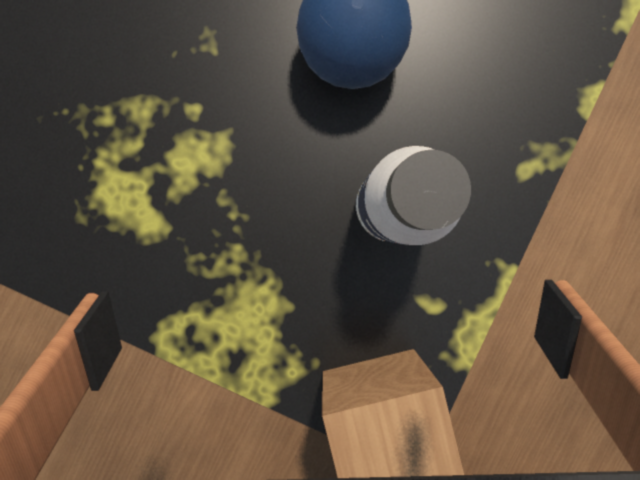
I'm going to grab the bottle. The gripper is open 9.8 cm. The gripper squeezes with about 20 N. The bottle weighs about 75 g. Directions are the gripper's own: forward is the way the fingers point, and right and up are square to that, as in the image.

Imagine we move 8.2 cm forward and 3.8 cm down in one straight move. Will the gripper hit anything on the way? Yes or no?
No
